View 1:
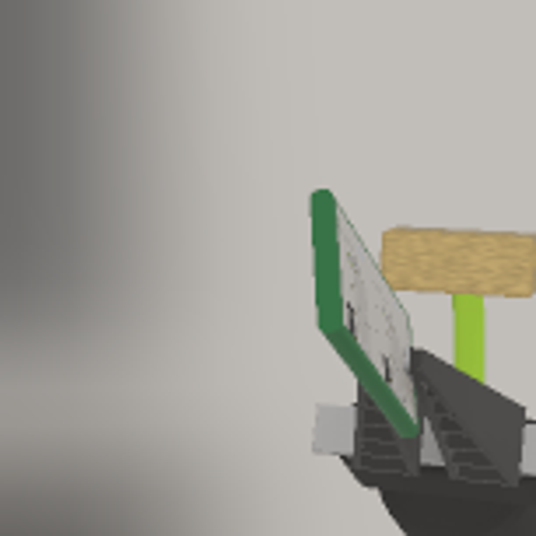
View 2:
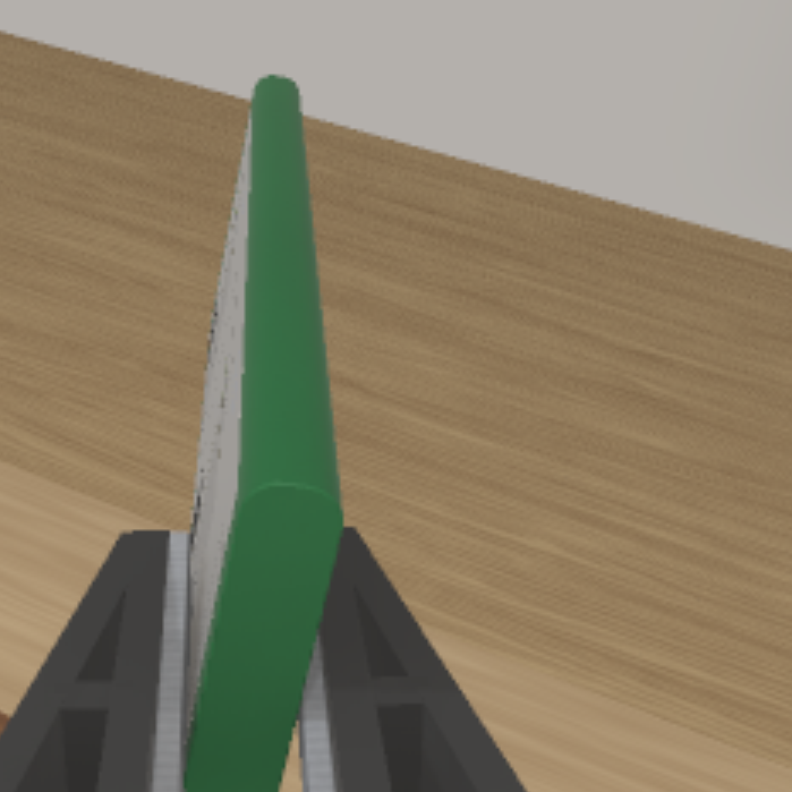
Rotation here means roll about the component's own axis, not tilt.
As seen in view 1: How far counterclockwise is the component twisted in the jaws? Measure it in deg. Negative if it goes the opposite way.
11
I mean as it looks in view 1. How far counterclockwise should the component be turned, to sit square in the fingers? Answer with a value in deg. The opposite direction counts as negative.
-11
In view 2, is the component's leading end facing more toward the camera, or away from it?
Away
